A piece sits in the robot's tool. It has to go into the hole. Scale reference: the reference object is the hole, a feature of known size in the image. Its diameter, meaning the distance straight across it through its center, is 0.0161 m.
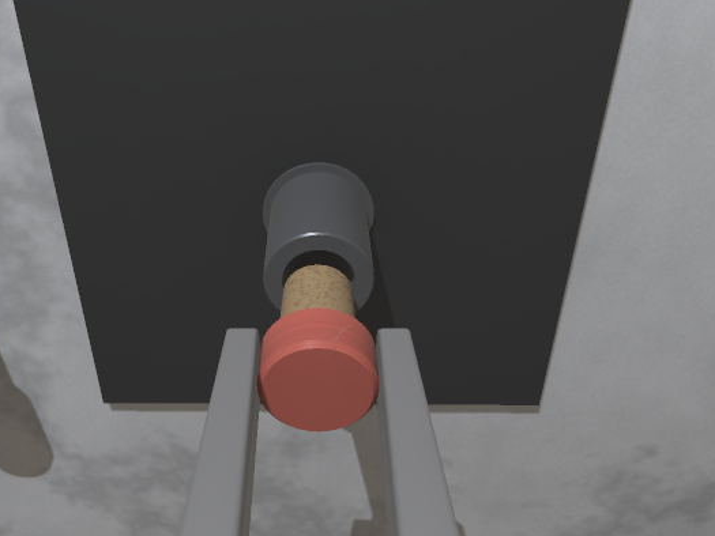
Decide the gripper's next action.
It's lined up and straight, so push it straight in.
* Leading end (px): (317, 293)
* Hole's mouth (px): (318, 281)
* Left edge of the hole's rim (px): (281, 281)
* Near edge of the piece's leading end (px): (317, 264)
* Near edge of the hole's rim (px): (318, 250)
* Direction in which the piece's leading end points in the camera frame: [0.03, -0.52, 0.85]
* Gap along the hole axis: 0.4 cm
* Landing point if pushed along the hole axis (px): (317, 281)
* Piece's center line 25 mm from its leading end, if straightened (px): (317, 373)
